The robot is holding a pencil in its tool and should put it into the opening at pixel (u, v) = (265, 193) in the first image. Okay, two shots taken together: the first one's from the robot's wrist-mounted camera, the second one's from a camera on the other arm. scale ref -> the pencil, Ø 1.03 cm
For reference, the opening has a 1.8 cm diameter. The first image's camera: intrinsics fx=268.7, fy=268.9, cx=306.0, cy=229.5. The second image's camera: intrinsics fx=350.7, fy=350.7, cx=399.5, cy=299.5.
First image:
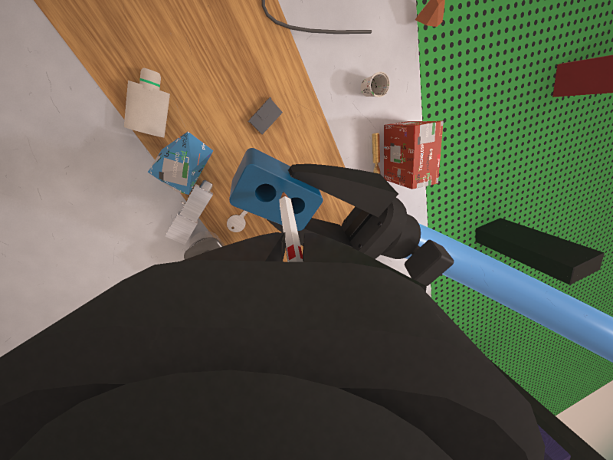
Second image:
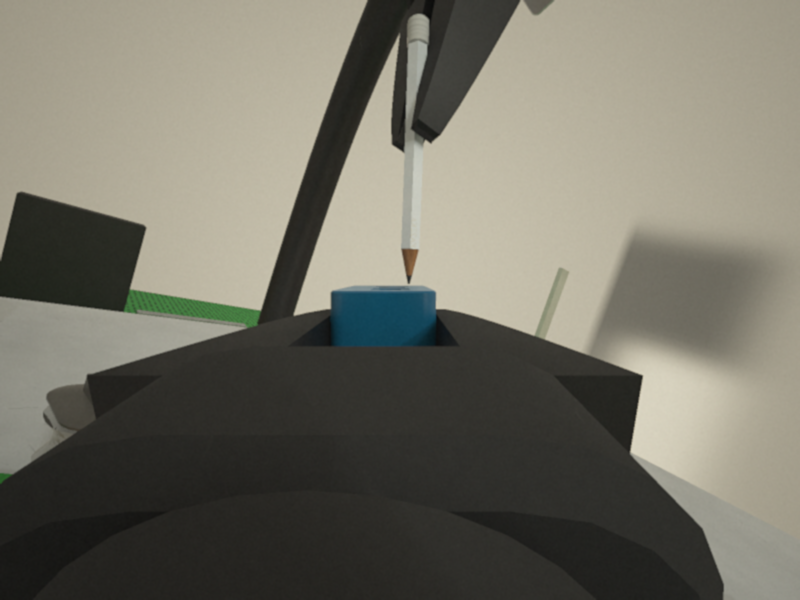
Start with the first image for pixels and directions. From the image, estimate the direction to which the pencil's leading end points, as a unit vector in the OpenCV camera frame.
[-0.15, -0.58, 0.80]
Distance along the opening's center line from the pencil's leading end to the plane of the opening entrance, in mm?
2 mm
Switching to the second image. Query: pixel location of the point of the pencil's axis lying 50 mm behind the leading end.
[412, 182]
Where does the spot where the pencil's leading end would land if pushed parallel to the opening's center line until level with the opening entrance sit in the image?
[408, 287]
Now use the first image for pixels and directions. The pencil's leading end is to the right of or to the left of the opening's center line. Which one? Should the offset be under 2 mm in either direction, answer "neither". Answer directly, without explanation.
Right
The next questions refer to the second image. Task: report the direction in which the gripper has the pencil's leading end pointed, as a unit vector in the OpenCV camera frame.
[-0.04, 1.00, 0.05]
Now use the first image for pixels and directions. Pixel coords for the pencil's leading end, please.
[283, 192]
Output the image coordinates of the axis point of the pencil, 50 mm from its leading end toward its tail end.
[289, 225]
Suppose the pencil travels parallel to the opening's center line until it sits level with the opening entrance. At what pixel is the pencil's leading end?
[283, 191]
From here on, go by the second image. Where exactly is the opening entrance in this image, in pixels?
[392, 286]
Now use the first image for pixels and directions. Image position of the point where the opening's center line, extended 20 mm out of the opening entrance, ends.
[266, 205]
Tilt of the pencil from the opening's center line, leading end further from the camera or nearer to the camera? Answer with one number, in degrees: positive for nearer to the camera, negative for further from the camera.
-2
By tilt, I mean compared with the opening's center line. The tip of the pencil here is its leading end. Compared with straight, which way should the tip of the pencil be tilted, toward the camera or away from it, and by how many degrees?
Toward the camera, 2°
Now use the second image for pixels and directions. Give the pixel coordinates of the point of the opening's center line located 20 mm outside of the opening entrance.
[392, 249]
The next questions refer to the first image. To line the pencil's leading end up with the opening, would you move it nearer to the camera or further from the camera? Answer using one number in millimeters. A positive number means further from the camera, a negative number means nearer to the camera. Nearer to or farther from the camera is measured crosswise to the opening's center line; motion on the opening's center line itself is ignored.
0
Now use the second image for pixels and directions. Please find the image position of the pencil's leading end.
[408, 283]
